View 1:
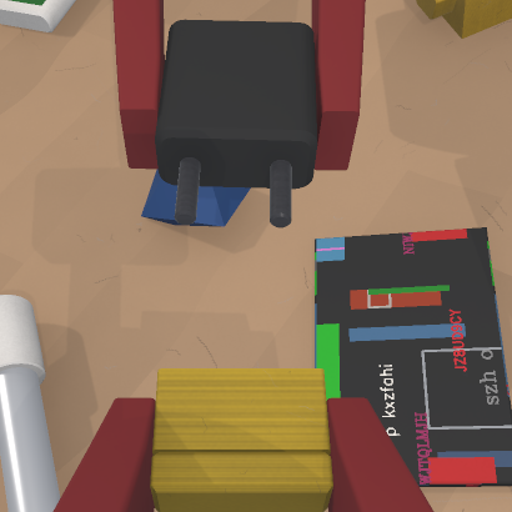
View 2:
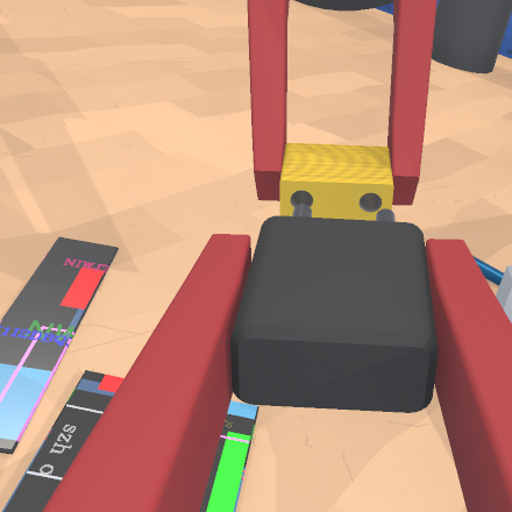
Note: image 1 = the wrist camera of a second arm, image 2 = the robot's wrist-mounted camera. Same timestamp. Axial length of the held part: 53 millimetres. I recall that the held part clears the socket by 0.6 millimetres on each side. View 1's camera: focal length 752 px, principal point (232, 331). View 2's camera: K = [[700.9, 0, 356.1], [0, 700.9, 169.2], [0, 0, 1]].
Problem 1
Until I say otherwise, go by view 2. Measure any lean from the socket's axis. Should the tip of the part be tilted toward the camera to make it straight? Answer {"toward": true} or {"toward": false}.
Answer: {"toward": true}
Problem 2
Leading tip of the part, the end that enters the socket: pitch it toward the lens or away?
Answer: Toward the lens
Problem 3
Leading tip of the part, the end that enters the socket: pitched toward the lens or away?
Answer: Away
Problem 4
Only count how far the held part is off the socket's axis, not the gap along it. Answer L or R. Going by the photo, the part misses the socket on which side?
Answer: R
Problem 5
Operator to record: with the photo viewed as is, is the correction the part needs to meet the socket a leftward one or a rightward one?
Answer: Leftward
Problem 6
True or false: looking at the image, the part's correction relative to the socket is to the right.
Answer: False
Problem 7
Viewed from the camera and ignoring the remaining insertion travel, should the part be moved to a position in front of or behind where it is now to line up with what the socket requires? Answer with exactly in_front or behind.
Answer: behind
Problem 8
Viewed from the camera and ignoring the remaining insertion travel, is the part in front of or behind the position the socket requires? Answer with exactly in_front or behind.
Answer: in_front
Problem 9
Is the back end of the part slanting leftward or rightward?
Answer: It slants leftward.
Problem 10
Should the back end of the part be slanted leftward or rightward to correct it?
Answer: It should be slanted rightward.
